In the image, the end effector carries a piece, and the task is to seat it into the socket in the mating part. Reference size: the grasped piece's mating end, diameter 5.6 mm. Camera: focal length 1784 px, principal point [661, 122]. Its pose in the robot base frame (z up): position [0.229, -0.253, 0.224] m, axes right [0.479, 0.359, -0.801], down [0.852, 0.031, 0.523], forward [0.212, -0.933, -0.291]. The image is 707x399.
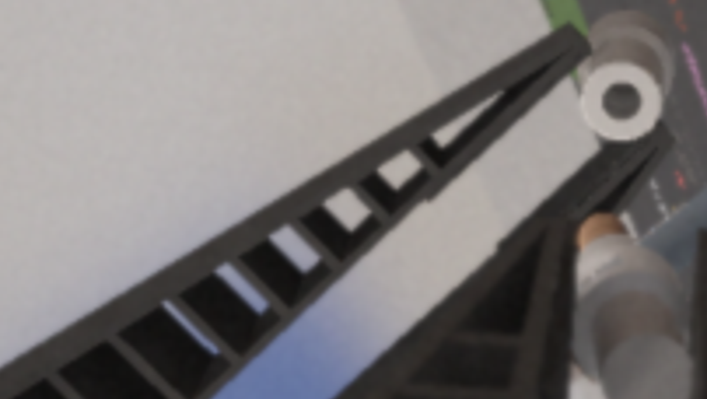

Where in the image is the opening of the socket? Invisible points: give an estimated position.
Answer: [621, 101]
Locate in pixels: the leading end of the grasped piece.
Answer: [604, 237]
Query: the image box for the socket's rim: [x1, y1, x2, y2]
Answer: [601, 81, 642, 121]
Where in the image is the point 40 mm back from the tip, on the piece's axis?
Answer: [637, 343]
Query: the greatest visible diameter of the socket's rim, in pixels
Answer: 41 px
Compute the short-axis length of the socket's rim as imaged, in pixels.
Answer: 39 px
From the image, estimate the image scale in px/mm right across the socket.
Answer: 6.9
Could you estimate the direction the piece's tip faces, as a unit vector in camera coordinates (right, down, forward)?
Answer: [-0.10, -0.17, 0.98]
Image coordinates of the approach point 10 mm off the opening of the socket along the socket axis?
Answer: [619, 118]
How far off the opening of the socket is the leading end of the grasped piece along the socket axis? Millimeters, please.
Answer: Can't tell exactly when looking along the axis: roughly 44 to 71 mm. A side view would settle it.
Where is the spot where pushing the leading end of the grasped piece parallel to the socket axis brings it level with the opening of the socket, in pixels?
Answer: [621, 101]
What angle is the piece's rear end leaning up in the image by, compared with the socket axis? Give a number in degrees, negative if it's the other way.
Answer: +4.3
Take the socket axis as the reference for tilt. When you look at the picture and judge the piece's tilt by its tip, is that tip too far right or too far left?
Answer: The tip is too far left.
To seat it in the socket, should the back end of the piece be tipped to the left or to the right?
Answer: left
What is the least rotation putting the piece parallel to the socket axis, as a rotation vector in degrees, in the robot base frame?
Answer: [8, 0, -1]
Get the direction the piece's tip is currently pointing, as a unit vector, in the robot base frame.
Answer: [0.01, -0.96, -0.29]
